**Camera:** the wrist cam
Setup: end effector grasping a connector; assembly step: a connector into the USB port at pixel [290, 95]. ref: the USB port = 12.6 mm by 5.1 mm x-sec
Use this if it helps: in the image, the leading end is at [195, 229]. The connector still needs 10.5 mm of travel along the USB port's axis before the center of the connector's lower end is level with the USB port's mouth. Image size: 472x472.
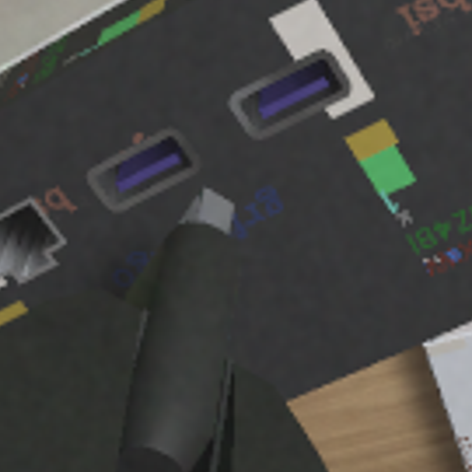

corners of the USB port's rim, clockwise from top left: [236, 101], [324, 56], [344, 89], [257, 132]
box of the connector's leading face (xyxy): [155, 185, 235, 272]
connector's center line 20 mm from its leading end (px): [173, 319]
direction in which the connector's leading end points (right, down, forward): [-0.02, -0.50, 0.86]
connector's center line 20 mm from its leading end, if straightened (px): [179, 328]
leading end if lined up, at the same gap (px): [287, 134]
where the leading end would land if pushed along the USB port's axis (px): [202, 186]
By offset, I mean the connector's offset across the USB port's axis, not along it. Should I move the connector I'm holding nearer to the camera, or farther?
I should move it nearer.
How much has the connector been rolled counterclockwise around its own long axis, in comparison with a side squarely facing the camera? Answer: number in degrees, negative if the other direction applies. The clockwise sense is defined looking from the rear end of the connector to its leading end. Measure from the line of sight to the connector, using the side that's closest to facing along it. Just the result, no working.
-19
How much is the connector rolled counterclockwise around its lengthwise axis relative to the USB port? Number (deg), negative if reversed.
26
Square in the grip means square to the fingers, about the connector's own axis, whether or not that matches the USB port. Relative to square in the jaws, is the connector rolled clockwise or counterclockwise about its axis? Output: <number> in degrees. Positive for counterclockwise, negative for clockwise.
0
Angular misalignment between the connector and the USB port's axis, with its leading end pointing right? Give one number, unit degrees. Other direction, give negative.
2
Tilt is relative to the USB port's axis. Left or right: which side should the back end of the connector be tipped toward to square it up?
Right
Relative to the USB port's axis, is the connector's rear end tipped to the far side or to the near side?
near side
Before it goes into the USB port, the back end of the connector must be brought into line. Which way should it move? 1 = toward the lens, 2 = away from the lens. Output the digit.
2
